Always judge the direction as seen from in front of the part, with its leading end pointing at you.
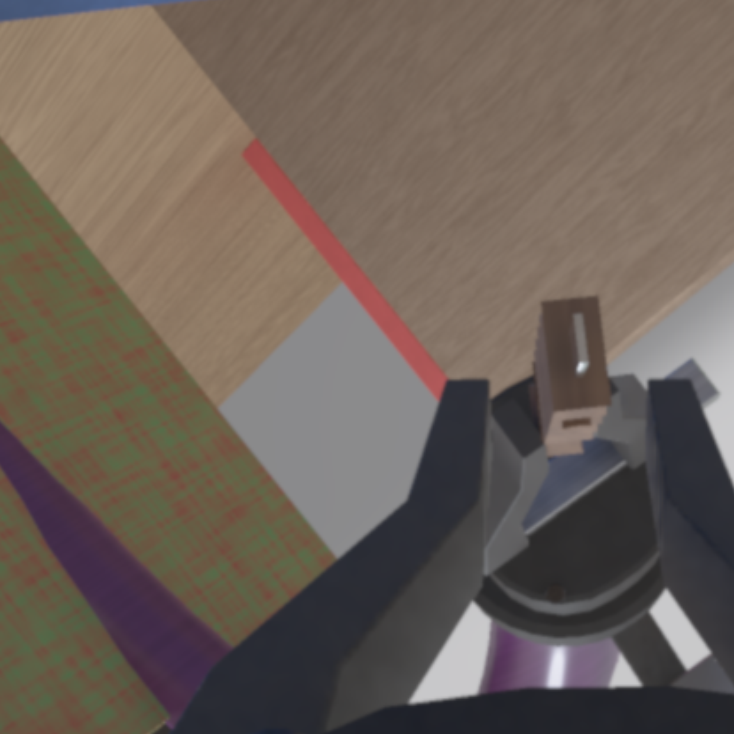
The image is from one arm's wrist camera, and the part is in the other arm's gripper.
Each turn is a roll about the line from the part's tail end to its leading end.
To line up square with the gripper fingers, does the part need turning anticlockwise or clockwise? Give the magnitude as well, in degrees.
Anticlockwise, 29°

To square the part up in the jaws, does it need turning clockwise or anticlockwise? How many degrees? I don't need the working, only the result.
Anticlockwise, 29°
